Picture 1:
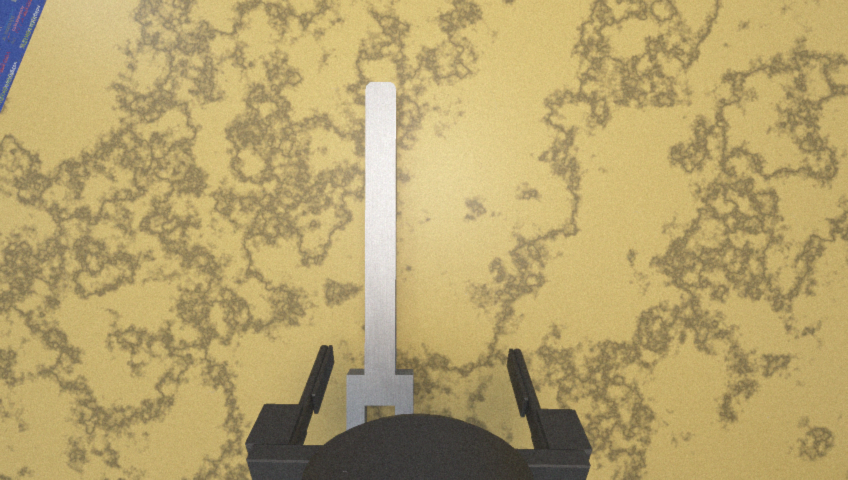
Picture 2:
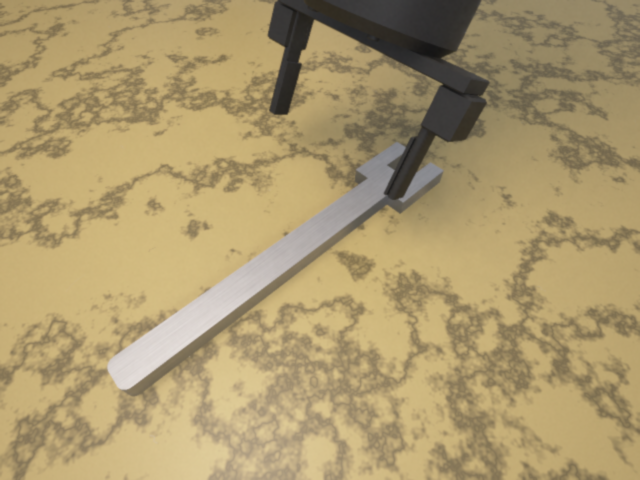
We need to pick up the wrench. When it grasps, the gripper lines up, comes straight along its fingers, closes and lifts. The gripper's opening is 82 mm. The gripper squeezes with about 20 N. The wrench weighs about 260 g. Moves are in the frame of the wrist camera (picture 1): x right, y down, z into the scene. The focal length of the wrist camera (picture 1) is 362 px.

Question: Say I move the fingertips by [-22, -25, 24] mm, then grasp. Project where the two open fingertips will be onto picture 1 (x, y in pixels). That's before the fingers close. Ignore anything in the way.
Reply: [304, 293] and [456, 296]

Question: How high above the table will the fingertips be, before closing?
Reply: 8 mm

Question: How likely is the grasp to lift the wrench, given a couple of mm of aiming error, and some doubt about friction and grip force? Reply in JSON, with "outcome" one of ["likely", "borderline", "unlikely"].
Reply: {"outcome": "likely"}
